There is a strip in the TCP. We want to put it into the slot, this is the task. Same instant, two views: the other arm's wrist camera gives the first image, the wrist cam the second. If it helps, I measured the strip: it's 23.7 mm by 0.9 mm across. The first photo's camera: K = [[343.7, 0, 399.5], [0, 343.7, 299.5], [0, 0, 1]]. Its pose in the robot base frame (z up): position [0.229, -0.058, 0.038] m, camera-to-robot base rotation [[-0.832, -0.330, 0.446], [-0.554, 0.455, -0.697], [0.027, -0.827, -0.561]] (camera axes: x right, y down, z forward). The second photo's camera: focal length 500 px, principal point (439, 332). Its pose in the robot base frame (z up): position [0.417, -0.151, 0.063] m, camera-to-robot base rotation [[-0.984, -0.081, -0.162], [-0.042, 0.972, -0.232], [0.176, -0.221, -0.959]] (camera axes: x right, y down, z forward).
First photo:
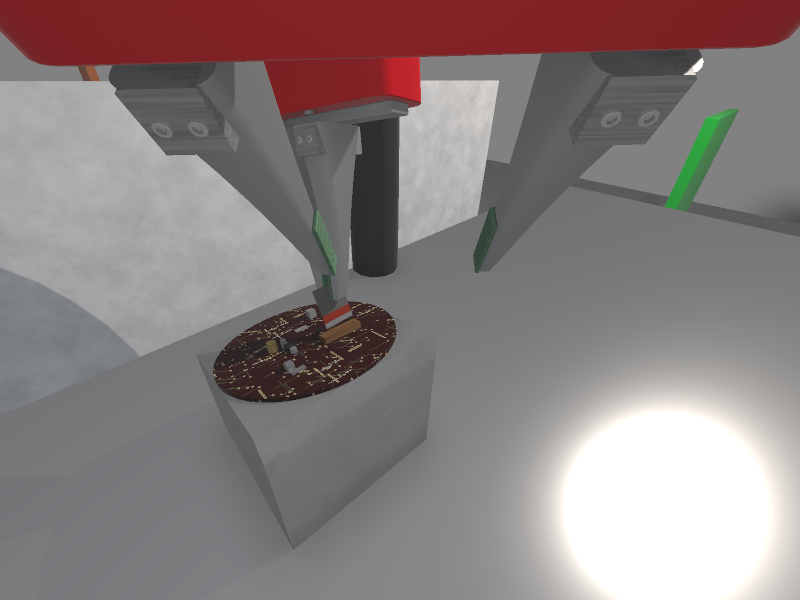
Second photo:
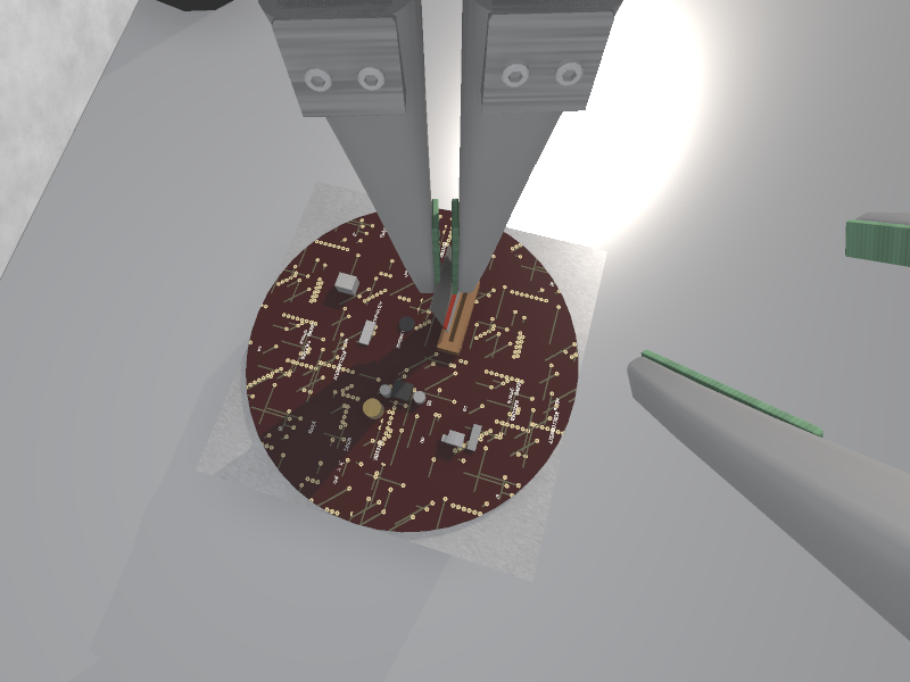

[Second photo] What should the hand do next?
Swing the strip's rear end 9° to the right, pivoting on its leading end. Move the strip 1.1 mm to the right and 2.4 mm toward the viewer. Then push it straight in.
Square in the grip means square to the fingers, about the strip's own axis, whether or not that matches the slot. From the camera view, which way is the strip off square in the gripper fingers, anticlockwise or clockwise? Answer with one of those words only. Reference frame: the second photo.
clockwise
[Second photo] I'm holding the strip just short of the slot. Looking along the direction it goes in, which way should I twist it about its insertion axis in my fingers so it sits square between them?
Counterclockwise
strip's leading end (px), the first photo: (339, 321)
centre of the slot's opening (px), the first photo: (339, 327)
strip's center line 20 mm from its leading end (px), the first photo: (331, 298)
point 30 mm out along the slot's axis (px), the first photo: (331, 291)
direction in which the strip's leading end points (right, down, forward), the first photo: [0.27, 0.90, 0.33]
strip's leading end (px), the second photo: (455, 304)
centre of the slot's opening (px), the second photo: (458, 313)
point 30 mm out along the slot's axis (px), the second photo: (457, 285)
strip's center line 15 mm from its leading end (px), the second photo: (448, 291)
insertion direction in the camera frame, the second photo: [0.05, 0.29, 0.96]
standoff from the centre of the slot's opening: 3.8 mm
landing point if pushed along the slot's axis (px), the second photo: (455, 307)
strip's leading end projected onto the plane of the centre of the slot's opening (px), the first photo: (340, 326)
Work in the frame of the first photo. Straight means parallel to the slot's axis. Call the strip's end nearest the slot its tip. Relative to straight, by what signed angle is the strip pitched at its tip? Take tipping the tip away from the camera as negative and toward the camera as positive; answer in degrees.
+6°
